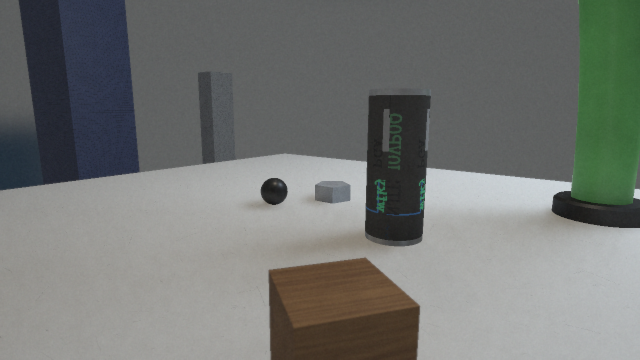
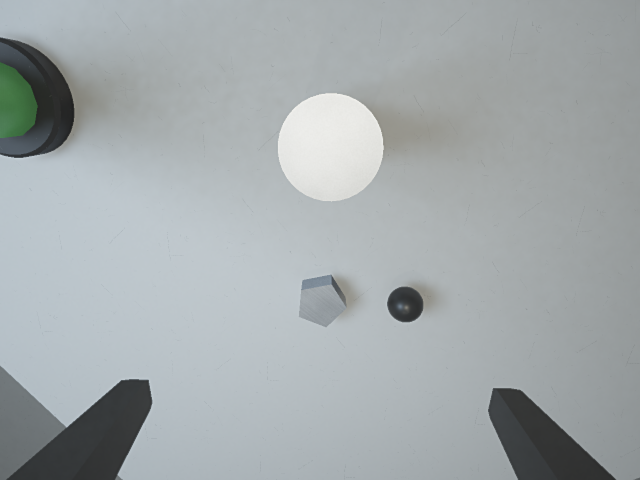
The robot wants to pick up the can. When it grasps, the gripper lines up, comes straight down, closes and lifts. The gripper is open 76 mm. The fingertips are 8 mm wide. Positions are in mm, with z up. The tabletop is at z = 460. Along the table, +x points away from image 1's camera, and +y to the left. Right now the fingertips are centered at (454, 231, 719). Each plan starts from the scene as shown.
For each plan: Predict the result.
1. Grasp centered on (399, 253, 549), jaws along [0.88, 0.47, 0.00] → The fingers miss it, and close on air.
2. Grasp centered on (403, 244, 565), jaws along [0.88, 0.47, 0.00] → It slips out as the fingers close.
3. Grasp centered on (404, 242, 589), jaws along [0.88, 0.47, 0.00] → It slips out as the fingers close.
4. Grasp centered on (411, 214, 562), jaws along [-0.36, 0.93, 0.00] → It's held firmly, and lifts cleanly.
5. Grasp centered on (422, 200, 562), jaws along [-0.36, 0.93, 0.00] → A finger hits the can on the way in.
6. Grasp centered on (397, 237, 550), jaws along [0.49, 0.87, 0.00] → It slips out as the fingers close.
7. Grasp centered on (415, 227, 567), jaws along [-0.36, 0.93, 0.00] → It's held firmly, and lifts cleanly.
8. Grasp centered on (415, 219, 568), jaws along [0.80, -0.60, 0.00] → It's held firmly, and lifts cleanly.
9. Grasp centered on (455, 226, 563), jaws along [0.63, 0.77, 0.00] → A finger hits the can on the way in.
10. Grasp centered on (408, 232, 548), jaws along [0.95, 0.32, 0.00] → It's held firmly, and lifts cleanly.
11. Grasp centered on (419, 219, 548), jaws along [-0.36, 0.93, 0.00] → It's held firmly, and lifts cleanly.
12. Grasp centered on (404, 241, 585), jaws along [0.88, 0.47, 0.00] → It slips out as the fingers close.
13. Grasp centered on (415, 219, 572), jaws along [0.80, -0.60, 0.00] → It's held firmly, and lifts cleanly.
